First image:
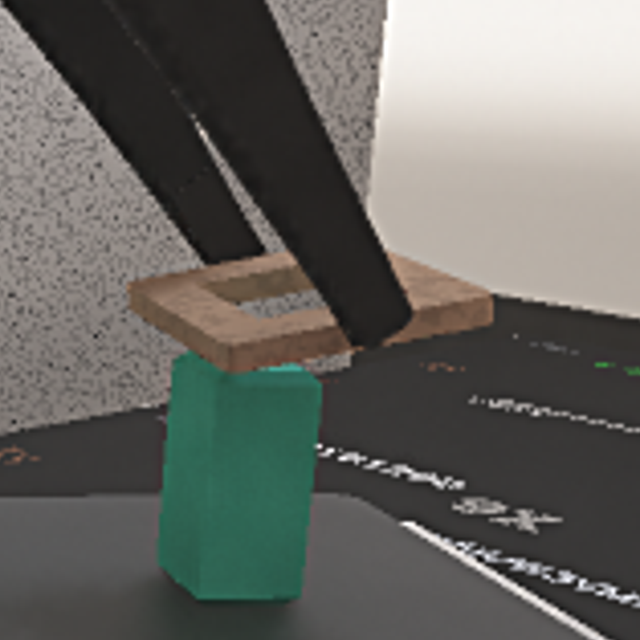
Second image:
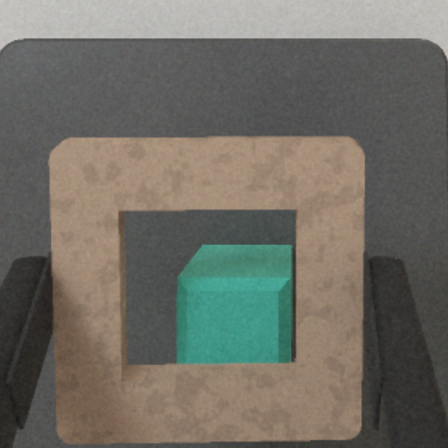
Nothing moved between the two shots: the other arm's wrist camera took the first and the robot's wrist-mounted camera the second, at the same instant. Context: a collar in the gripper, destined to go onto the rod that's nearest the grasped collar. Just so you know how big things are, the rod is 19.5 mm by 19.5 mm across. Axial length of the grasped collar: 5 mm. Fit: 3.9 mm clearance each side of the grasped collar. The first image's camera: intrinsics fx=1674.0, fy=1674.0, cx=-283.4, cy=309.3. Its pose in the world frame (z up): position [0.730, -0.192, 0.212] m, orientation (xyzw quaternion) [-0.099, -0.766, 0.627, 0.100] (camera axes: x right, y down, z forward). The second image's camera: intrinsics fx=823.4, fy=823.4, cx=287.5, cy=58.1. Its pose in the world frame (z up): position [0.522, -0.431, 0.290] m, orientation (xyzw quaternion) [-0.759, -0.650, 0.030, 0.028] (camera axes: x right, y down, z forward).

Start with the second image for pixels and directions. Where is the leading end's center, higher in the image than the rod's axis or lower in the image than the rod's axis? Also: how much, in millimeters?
10.6 mm higher

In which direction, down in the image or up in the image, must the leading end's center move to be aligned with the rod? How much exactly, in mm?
10.6 mm down

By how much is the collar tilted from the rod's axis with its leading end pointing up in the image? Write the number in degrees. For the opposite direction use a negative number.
11

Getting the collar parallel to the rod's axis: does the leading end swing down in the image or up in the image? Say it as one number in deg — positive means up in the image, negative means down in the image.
-11

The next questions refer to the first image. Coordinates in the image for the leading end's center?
[299, 315]

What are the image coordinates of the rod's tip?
[247, 360]

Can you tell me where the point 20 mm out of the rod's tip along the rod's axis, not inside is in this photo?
[257, 250]

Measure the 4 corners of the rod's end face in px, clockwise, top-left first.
[188, 351], [268, 351], [308, 370], [224, 370]

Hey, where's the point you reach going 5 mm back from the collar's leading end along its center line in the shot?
[297, 289]

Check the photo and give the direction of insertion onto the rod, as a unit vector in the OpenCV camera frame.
[-0.03, 0.98, 0.19]

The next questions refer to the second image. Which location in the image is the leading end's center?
[211, 282]

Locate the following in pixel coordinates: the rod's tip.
[232, 338]

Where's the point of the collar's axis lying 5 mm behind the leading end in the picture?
[209, 295]

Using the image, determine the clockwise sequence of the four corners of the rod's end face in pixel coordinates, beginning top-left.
[187, 291], [278, 291], [278, 385], [186, 385]

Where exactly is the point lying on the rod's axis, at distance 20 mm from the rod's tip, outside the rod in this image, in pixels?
[222, 373]

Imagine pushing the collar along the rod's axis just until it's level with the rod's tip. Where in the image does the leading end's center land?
[215, 274]

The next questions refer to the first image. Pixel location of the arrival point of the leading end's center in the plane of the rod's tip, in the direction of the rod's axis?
[295, 357]

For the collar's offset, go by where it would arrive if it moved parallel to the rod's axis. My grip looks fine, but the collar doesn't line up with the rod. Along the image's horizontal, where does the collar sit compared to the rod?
To the right of it.

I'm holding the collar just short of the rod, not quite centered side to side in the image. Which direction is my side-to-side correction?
Leftward.
